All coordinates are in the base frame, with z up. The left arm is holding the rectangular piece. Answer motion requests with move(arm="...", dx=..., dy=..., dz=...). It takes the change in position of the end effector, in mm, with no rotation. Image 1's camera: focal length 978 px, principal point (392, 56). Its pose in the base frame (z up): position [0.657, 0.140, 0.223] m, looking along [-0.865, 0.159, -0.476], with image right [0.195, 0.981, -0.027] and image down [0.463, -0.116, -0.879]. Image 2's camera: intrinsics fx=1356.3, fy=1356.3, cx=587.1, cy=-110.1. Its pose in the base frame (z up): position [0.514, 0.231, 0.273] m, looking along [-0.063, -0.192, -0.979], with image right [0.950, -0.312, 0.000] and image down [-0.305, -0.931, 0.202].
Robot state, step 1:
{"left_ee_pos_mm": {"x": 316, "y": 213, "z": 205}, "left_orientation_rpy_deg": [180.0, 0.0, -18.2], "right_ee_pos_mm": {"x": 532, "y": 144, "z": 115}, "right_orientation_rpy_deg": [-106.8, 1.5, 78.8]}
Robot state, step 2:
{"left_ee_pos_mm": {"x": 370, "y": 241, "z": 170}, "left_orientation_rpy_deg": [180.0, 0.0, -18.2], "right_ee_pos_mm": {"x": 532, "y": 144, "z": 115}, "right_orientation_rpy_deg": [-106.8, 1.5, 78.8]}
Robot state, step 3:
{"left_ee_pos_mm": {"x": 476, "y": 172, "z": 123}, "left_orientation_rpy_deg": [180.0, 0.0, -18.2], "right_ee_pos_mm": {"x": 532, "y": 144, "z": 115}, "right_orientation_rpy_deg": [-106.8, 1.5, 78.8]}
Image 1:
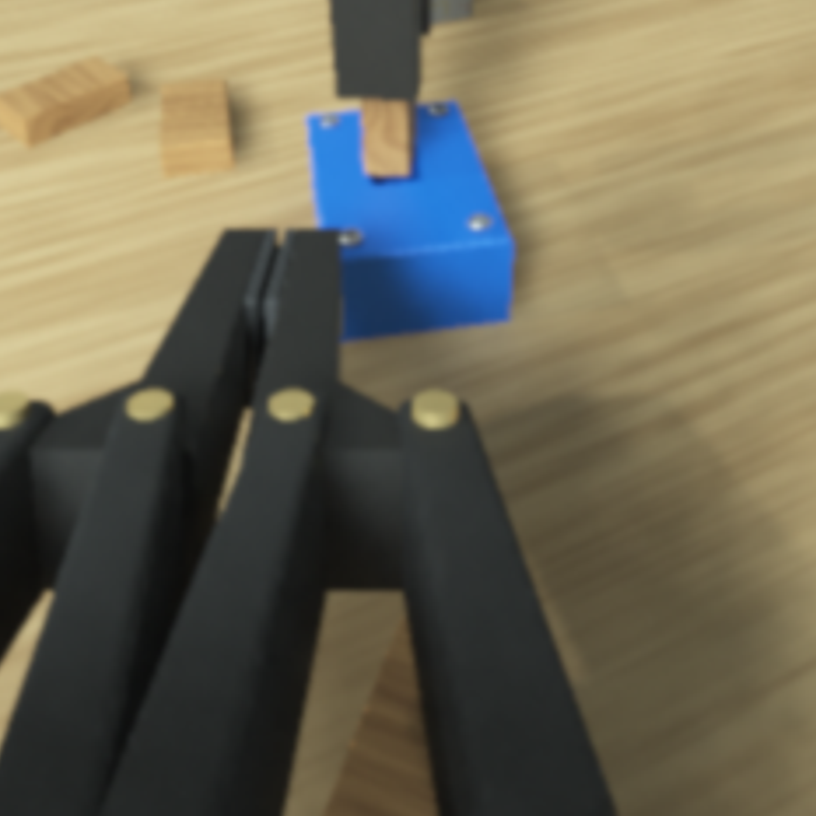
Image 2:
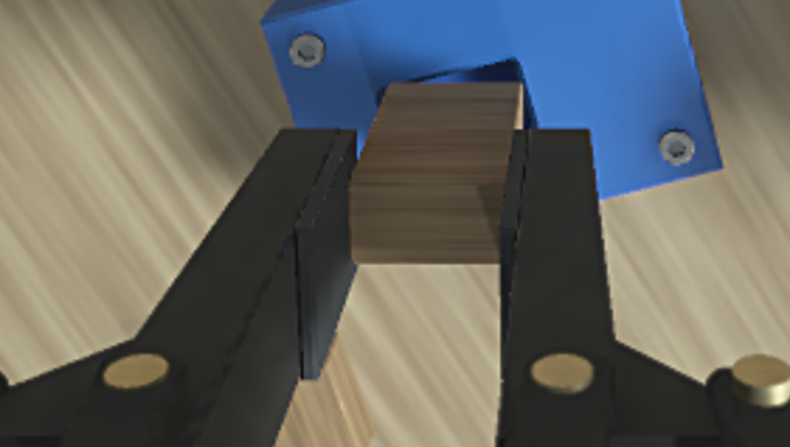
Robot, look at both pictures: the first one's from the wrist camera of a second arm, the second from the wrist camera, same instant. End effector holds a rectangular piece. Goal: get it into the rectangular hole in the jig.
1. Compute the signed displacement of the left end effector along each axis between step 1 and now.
{"x": 160, "y": -41, "z": -82}
